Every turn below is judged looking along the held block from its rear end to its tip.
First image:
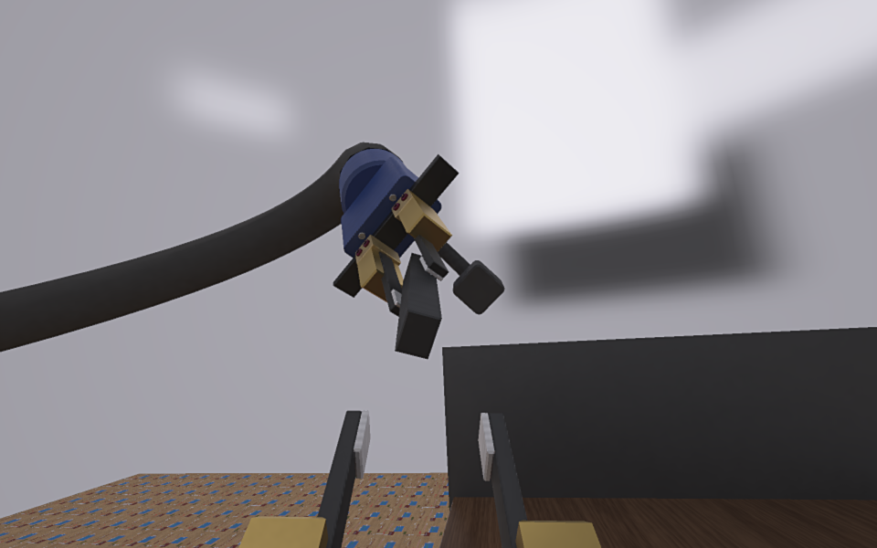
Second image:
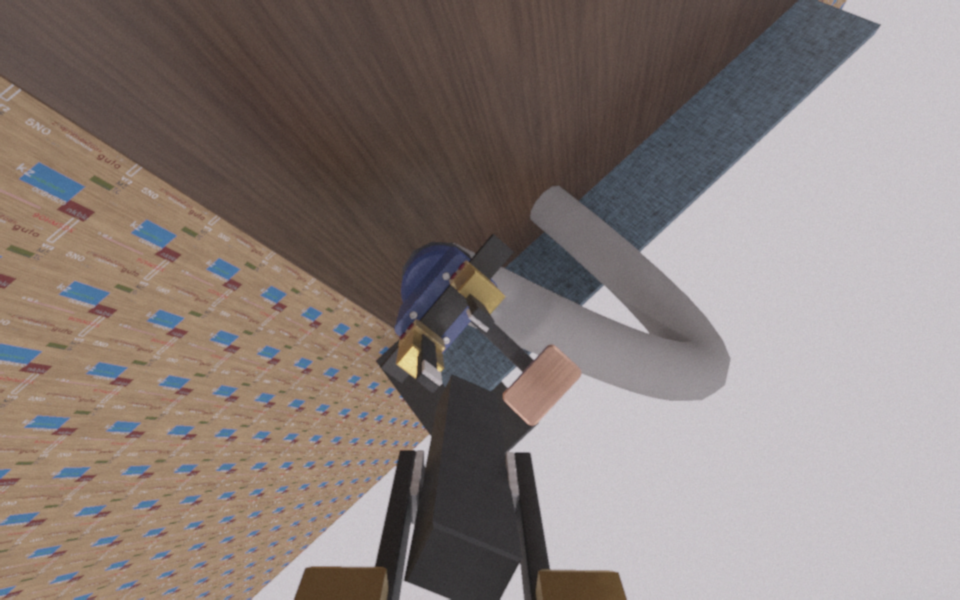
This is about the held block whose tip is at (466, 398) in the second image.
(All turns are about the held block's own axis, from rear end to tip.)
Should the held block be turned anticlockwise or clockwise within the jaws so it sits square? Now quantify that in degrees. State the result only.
23° anticlockwise
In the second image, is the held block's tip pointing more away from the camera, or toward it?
away
